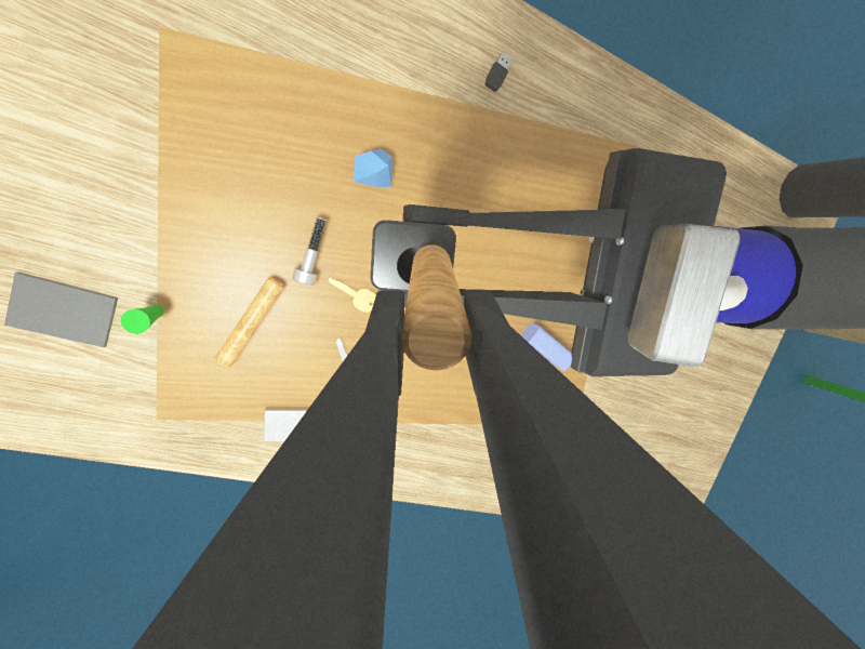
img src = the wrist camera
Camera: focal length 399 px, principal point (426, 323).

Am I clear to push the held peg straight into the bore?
Not yet. Tilt the held peg's tail end 6 deg up in the image, pivoting on its tip. Shift the held peg 7.9 mm left and 1.9 mm down in the image. Then slide it straight in.
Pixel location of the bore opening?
(415, 266)
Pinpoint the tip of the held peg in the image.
(431, 262)
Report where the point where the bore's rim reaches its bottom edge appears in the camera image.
(415, 285)
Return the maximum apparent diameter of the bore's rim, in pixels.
38
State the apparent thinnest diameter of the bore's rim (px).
38
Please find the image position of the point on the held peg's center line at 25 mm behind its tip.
(432, 274)
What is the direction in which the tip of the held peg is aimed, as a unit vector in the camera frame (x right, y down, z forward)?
[0.00, -0.34, 0.94]
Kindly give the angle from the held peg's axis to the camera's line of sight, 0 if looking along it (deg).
11
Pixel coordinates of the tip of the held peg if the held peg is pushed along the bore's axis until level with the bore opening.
(431, 262)
